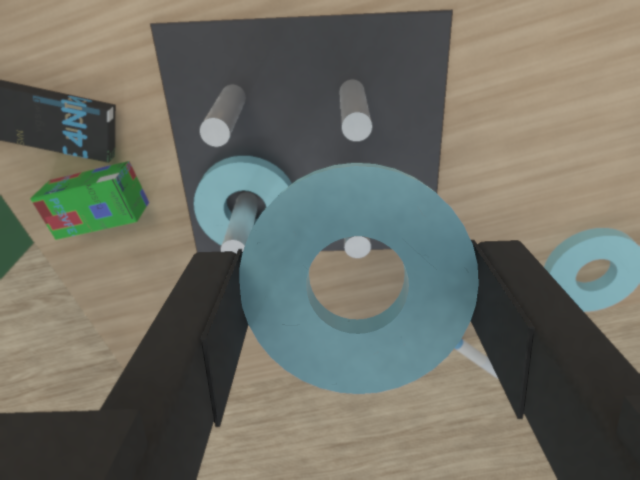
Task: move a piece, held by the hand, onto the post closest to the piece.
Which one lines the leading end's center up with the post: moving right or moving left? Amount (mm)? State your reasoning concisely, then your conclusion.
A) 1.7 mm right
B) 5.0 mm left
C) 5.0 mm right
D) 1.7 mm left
Leading end at [356, 274], post at [356, 127]
Gap along the axis ≈ 96.9 mm
Pushed straight on, it lands at [344, 132]
Its miss has a component of 12.6 px left
Scale that way ≈ 2.5 px/mm
Offset = 12.6 / 2.5 = 5.0 mm
Final answer: C
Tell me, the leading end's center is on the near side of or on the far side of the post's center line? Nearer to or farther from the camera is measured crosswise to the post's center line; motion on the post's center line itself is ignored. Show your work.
Leading end at [356, 274], post at [356, 127]
Gap along the axis ≈ 96.9 mm
Pushed straight on, it lands at [344, 132]
Its miss has a component of 4.2 px to the far side
Scale that way ≈ 2.39 px/mm
Offset = 4.2 / 2.39 = 1.8 mm
Final answer: Far side
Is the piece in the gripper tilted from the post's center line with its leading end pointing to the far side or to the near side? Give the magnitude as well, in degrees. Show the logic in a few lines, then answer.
Leading end at [356, 274]
10 mm back along its center line: [357, 287]
If it were straight, that would be at [358, 300]
The difference has a component of 11.5 px to the near side
At about 3.52 px/mm, that's 11.5 / 3.52 = 3.3 mm
Its back end leans asin(3.3 / 10) = 19° that way, so its leading end points to the far side
Final answer: 19 degrees to the far side
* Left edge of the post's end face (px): [342, 128]
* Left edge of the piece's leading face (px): [248, 286]
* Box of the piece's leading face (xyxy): [246, 163, 468, 375]
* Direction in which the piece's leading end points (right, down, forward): [0.05, -0.23, 0.97]
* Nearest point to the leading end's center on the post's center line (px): [376, 266]
